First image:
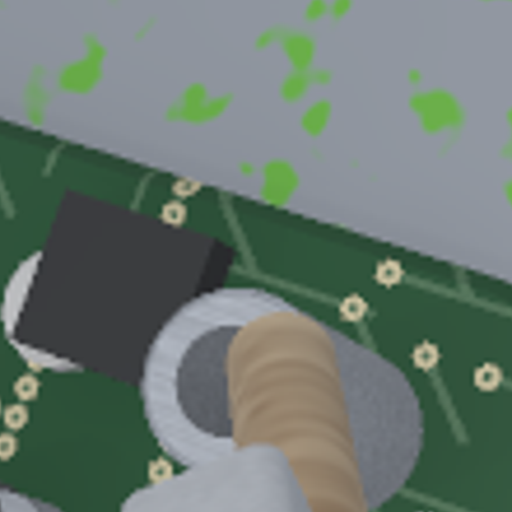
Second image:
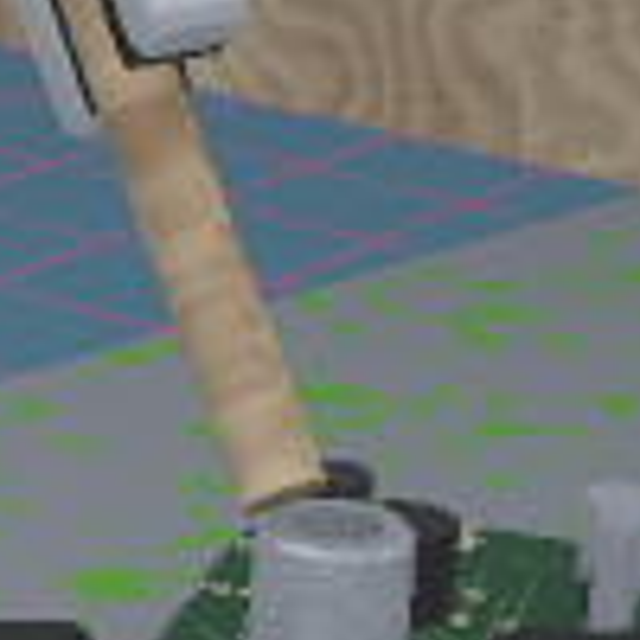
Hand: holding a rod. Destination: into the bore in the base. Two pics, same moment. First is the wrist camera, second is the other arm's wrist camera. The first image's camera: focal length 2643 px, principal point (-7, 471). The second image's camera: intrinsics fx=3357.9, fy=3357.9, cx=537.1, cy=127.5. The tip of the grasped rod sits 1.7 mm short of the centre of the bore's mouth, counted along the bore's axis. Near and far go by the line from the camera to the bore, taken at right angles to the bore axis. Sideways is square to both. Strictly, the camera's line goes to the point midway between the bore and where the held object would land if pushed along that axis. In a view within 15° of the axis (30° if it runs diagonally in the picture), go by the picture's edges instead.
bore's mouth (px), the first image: (228, 381)
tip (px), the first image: (281, 362)
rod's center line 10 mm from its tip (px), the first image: (295, 456)
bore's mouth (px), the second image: (336, 524)
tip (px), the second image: (284, 497)
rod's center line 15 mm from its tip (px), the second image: (195, 249)
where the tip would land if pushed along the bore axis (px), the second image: (282, 525)
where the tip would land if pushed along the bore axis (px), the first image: (293, 369)
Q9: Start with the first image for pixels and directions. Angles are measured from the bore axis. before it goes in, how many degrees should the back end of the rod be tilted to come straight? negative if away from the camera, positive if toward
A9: -35°
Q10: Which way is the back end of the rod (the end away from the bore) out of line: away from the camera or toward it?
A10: Toward it
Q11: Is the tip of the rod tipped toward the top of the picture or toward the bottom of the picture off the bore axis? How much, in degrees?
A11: 19° up
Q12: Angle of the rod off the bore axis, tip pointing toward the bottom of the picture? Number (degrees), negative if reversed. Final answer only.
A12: -19
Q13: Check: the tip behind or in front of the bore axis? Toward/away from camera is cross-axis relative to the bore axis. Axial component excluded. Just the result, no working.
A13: in front
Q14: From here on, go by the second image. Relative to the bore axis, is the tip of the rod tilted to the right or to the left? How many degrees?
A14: 25° right
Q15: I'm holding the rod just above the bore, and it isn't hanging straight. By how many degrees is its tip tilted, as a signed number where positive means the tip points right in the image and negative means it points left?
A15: 25°
